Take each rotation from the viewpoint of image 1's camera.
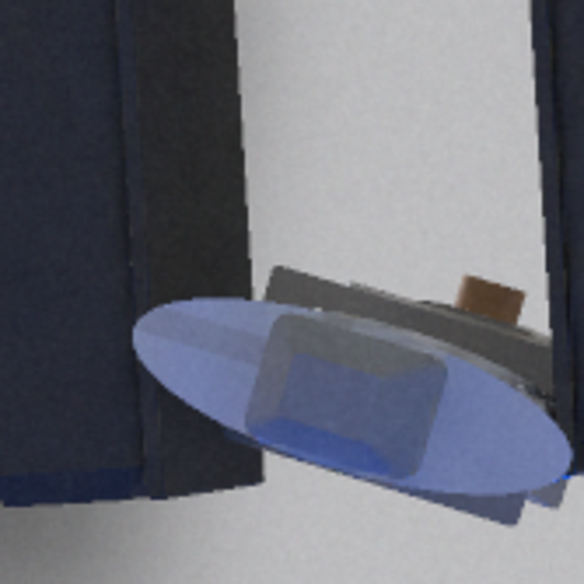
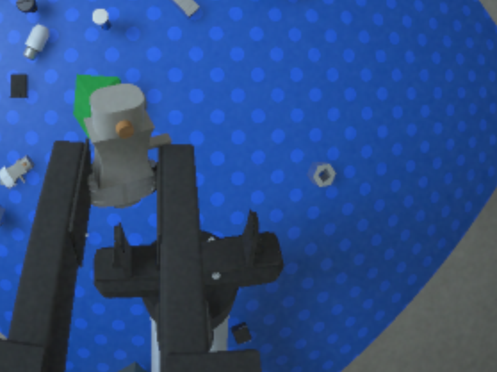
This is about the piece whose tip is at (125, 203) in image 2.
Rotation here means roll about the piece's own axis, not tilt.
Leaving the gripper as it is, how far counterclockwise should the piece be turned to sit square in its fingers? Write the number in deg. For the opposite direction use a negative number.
+20.5
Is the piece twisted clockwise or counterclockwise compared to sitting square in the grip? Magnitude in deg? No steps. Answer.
Clockwise, 20.5°
